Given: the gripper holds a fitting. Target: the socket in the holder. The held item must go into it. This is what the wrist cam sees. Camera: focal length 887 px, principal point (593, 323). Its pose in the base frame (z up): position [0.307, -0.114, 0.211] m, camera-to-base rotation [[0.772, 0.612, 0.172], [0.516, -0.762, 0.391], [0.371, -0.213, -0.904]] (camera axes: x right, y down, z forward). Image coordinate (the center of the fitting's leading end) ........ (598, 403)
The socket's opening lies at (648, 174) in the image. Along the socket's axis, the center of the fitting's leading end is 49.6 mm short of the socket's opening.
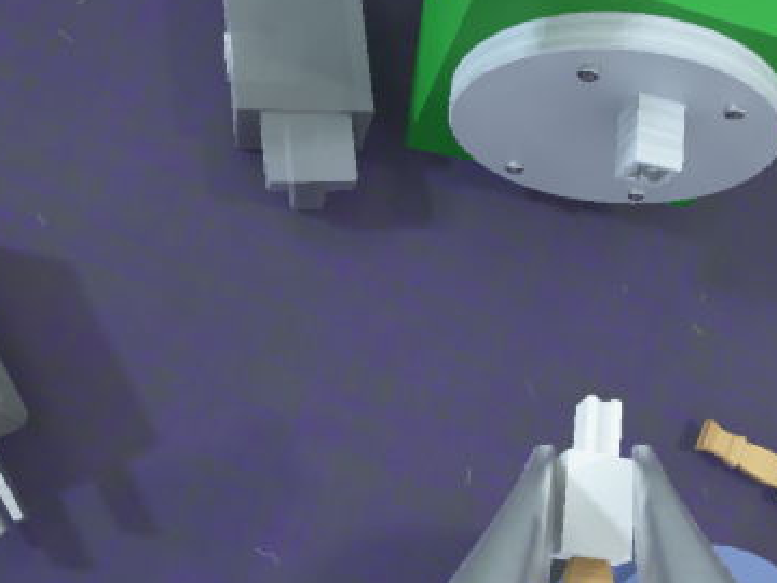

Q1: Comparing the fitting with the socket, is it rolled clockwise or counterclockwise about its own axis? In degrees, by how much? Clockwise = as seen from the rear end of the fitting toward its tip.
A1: Unclear from this view: somewhere between 3° clockwise and 26° counterclockwise. A closer look or another angle would help.
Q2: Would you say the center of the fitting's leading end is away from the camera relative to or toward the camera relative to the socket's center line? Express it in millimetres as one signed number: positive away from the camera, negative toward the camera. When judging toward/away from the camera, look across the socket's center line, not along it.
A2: -22.1
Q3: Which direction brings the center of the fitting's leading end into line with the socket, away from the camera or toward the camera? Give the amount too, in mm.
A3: Away, 22.1 mm
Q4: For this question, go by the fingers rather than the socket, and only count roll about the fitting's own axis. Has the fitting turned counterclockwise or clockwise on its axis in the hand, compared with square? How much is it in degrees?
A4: Can't tell exactly from this view: somewhere between 45° clockwise and 16° clockwise. A closer look or another angle would help.
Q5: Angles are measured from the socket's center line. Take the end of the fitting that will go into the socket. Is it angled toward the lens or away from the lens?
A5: Away from the lens
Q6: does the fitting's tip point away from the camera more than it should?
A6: yes
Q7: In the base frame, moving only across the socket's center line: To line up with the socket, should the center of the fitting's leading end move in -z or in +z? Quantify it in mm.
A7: -z, 17.9 mm
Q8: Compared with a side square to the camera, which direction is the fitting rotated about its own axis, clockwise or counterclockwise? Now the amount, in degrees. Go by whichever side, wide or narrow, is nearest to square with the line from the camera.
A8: Hard to tell from this view: somewhere between 44° clockwise and 15° clockwise. I'd look again from closer, or from another side.
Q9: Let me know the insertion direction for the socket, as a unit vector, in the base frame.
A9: [-0.50, 0.87, 0.00]
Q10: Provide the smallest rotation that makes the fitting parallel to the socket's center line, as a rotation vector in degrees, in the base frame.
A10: [7, 4, 3]
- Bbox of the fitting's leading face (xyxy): [577, 395, 621, 410]
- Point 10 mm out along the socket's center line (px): (645, 222)
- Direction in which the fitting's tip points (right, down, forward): [0.06, -0.91, 0.40]
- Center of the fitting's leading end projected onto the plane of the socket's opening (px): (616, 119)
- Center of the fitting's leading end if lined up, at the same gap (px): (635, 425)
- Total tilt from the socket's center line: 9°
